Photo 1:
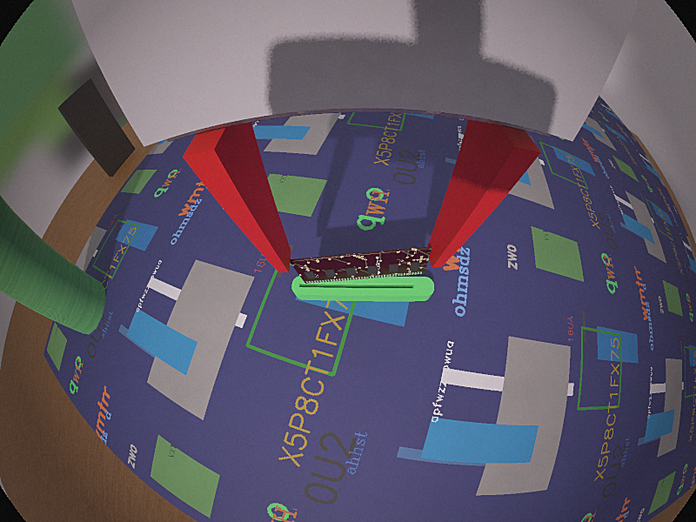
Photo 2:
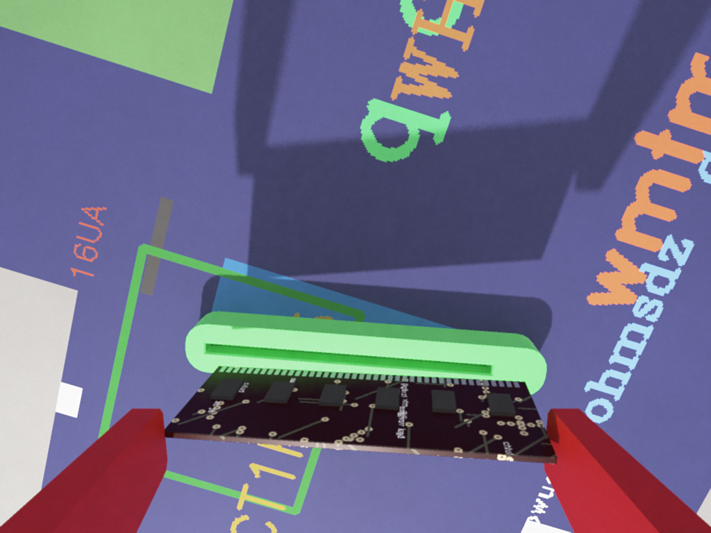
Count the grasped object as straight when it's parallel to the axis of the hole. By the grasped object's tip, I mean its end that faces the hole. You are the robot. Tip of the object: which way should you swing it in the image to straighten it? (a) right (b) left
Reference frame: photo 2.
b
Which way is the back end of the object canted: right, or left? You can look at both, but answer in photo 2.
It's canted left.
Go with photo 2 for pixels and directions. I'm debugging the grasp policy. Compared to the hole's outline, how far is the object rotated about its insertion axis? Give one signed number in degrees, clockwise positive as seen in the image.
-3.8°
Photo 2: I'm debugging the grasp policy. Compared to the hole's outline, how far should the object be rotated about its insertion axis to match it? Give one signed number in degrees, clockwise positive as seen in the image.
3.8°
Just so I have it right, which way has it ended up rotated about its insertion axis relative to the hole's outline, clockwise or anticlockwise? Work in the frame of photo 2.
Anticlockwise
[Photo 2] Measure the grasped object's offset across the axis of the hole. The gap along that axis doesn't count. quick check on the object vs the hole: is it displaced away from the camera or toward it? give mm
toward the camera, 1.0 mm
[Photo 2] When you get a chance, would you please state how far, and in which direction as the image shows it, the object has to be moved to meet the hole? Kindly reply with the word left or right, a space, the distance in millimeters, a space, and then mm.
left 6.0 mm
